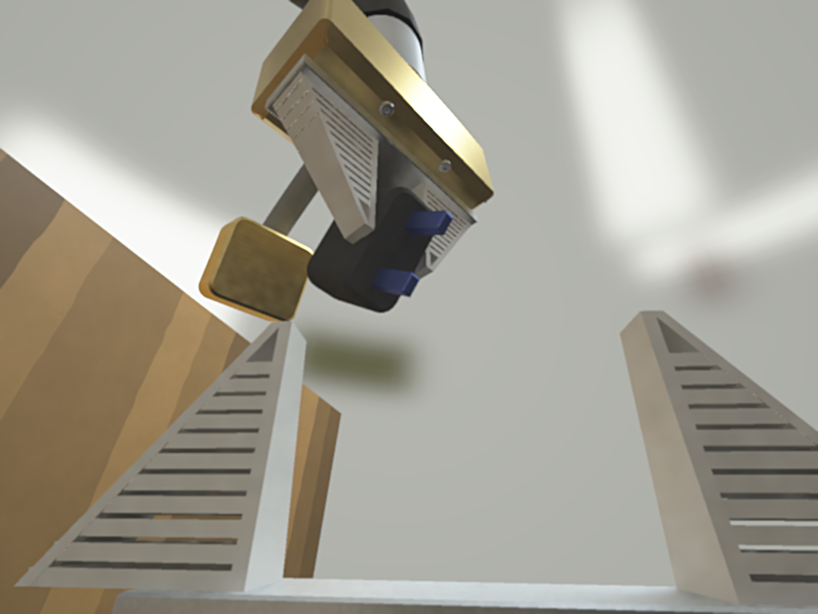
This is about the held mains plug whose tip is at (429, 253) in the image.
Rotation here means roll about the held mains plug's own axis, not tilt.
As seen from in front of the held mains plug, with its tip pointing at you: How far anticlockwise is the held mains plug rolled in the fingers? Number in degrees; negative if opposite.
-5
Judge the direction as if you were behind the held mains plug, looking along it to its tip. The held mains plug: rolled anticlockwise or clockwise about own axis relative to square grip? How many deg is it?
Anticlockwise, 5°
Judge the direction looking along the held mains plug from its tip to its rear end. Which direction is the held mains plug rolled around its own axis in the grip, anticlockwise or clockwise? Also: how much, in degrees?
Clockwise, 5°
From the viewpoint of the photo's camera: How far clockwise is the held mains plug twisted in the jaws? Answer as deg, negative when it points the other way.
5
